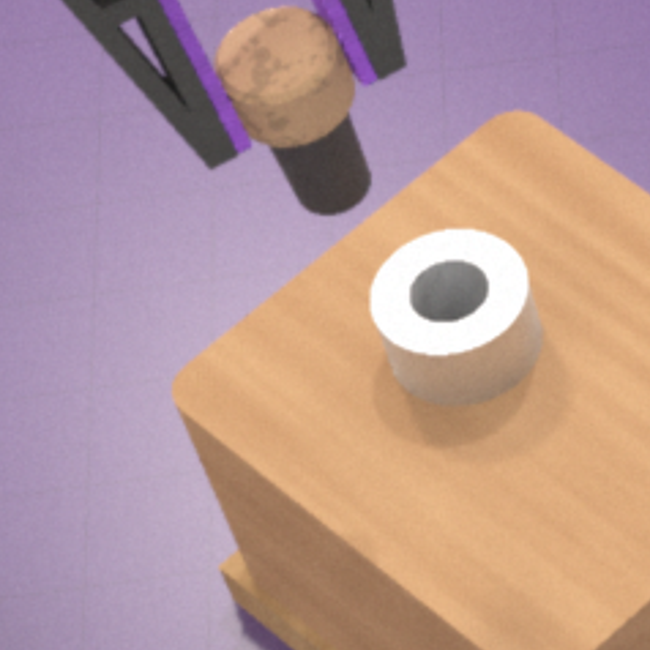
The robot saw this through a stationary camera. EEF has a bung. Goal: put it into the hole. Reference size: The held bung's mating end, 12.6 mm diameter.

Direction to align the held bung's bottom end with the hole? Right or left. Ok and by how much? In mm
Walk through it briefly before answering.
Tip at (333, 184), hole at (448, 291)
Gap along the axis ≈ 37.4 mm
Pushed straight in, it lands at (388, 341)
Its miss has a component of 73.3 px left
Scale that way ≈ 6.46 px/mm
Offset = 73.3 / 6.46 = 11.3 mm
Answer: Right, 11.3 mm
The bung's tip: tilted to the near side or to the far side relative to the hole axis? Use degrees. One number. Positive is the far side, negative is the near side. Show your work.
If it were straight, the bung would be seen about 43° from end-on
It's seen about 41° from end-on
Its upper end leans 43 - 41 = 2° to the near side, so its tip points to the far side
Answer: +2
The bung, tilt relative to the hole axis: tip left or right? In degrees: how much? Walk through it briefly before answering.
Tip at (333, 184)
30 mm back along its center line: (274, 53)
If it were straight, that would be at (285, 45)
The difference has a component of 12.8 px left
At about 7.22 px/mm, that's 12.8 / 7.22 = 1.8 mm
Its upper end leans asin(1.8 / 30) = 3° that way, so its tip points right
Answer: Right, 3°
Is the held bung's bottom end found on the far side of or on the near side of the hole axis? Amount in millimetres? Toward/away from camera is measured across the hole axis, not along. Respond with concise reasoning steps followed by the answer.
Tip at (333, 184), hole at (448, 291)
Gap along the axis ≈ 37.4 mm
Pushed straight in, it lands at (388, 341)
Its miss has a component of 29.7 px to the near side
Scale that way ≈ 4.91 px/mm
Offset = 29.7 / 4.91 = 6.0 mm
Answer: Near side, 6.0 mm
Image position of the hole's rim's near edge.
(459, 321)
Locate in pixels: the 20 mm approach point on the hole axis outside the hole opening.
(422, 208)
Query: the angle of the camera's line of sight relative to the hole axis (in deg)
41°
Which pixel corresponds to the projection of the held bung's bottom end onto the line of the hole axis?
(398, 133)
